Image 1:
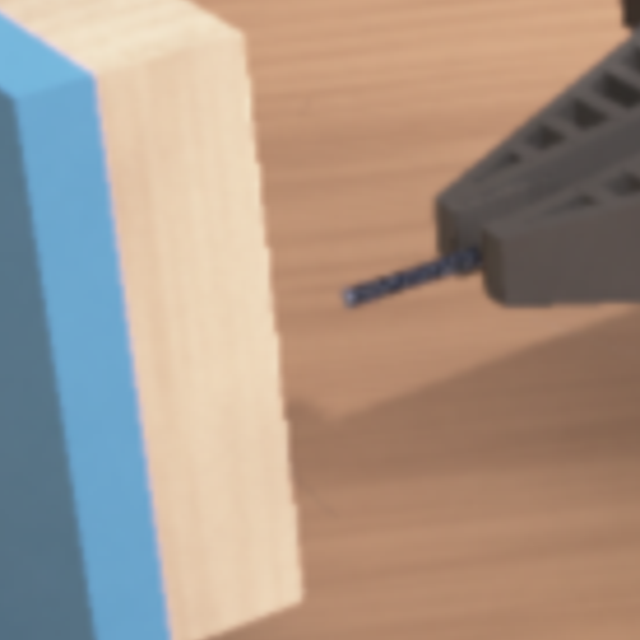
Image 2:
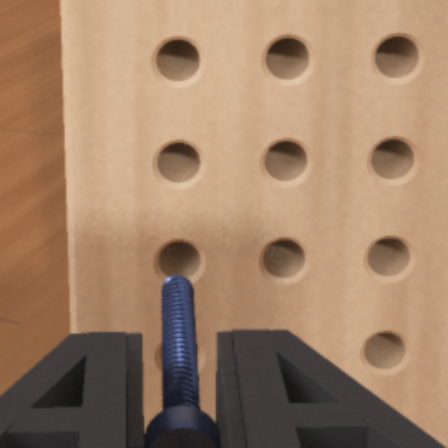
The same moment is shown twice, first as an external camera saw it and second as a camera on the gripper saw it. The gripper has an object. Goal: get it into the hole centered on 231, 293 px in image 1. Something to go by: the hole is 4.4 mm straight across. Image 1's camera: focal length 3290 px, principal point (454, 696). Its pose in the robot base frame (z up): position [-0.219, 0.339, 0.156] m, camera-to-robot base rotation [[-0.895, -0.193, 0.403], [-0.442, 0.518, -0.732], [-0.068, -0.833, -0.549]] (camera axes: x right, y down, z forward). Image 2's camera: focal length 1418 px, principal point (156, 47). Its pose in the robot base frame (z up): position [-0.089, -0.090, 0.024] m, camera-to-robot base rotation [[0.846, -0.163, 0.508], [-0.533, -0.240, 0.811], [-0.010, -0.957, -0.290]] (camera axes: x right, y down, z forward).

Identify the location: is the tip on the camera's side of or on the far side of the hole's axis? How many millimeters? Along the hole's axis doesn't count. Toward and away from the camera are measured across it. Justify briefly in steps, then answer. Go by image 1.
Image 1: tip at (346, 299), hole at (231, 293)
Image 2: tip at (177, 288), hole at (179, 164)
Let g be the gap along the axis, d the offset away from image 1's camera, and s the offset downward in image 1
s ≈ 5.3 mm
In image 1 it looks 13.8 mm out along the axis: 0.92 g - 0.4 d = 13.8
In image 2 it looks -1.1 mm across the axis (right is positive): 0.84 d - 0.55 s = -1.1
Solving: g = 15.9 mm, d = 2.2 mm
Answer: 2.2 mm to the far side
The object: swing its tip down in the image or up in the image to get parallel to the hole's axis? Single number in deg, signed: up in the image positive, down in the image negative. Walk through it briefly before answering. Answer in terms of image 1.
Tip at (346, 299)
10 mm back along its center line: (412, 277)
If it were straight, that would be at (411, 276)
The difference has a component of 1.4 px down in the image
At about 7.77 px/mm, that's 1.4 / 7.77 = 0.2 mm
Its back end leans asin(0.2 / 10) = 1° that way, so its tip points up in the image
Answer: -1
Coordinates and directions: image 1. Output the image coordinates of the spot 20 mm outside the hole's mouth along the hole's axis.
(366, 248)
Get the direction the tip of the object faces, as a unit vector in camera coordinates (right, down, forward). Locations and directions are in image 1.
[-0.85, 0.33, -0.41]
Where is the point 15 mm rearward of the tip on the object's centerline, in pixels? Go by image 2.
(180, 375)
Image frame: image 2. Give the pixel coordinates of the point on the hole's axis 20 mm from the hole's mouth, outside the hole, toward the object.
(186, 250)
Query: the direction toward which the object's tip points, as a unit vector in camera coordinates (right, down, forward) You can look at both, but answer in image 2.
[0.00, -0.30, 0.95]
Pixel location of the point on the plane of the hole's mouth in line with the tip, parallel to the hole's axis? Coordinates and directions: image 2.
(172, 217)
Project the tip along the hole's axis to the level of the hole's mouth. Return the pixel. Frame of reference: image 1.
(239, 336)
